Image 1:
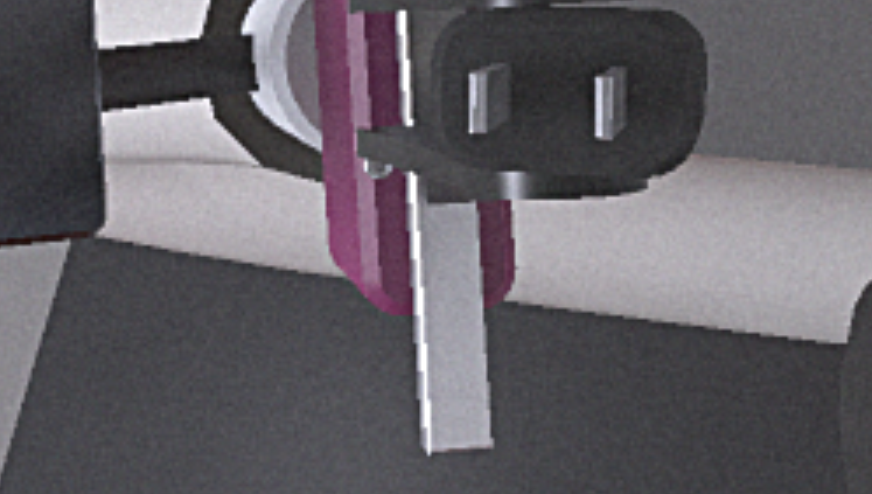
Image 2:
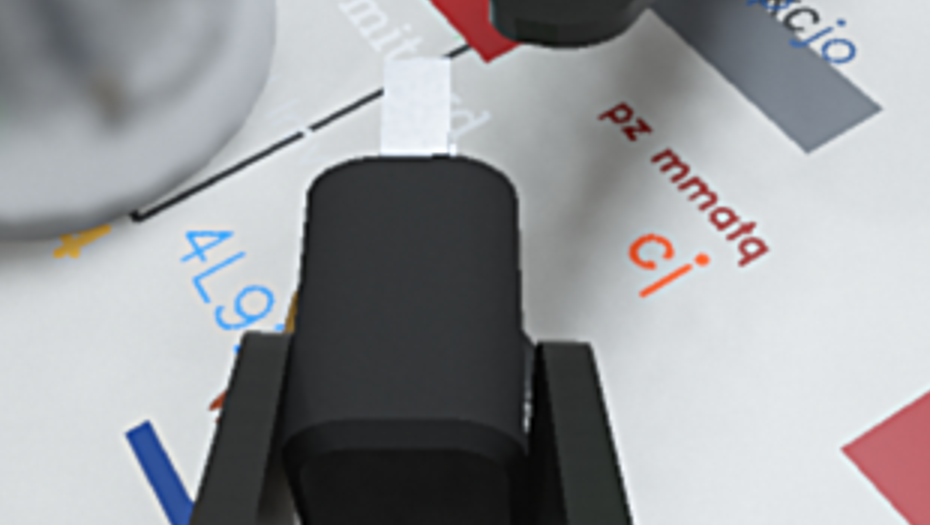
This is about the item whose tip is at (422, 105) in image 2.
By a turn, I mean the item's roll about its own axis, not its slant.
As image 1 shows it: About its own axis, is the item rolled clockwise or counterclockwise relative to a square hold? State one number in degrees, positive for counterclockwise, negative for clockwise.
-4.7

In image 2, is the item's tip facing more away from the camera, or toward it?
Away

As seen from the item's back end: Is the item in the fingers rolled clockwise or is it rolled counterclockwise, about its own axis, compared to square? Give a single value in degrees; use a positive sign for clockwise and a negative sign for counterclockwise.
-4.7
